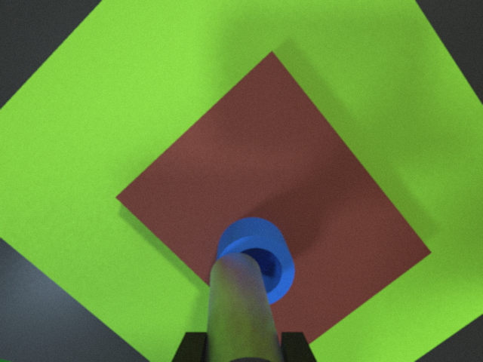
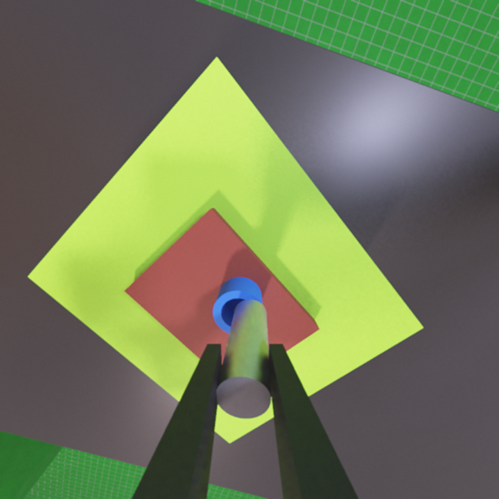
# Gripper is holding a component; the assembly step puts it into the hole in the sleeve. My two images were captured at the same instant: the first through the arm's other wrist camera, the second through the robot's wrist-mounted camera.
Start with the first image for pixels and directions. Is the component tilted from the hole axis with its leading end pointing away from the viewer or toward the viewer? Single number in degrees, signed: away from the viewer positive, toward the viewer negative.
+1

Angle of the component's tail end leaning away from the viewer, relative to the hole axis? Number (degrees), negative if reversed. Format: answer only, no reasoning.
-1

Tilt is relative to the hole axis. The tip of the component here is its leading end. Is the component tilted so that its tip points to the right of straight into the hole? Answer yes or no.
no

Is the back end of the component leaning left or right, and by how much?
Right, 2°

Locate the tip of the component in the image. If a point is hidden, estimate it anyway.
[235, 275]

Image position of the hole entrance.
[255, 272]

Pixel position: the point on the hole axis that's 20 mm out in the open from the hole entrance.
[261, 318]

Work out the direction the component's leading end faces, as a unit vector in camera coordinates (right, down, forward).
[-0.08, -0.22, 0.97]

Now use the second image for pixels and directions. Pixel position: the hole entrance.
[238, 313]

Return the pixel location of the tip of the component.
[250, 313]

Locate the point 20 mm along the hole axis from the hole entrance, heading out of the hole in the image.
[234, 345]

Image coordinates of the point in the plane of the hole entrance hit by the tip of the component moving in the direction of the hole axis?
[250, 312]

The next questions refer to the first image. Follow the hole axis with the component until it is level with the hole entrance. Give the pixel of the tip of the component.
[235, 274]

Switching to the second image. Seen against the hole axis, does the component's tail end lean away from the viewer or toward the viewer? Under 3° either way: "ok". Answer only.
ok
